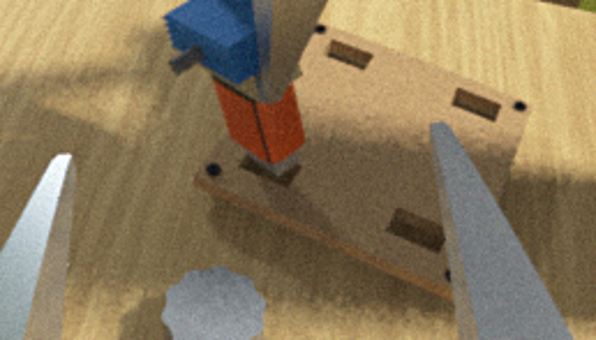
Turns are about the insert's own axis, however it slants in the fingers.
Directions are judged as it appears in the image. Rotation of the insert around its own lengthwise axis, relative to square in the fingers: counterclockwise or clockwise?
counterclockwise

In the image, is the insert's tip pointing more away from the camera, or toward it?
away

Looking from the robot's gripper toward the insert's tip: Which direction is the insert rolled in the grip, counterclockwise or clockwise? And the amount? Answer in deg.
counterclockwise, 15 degrees
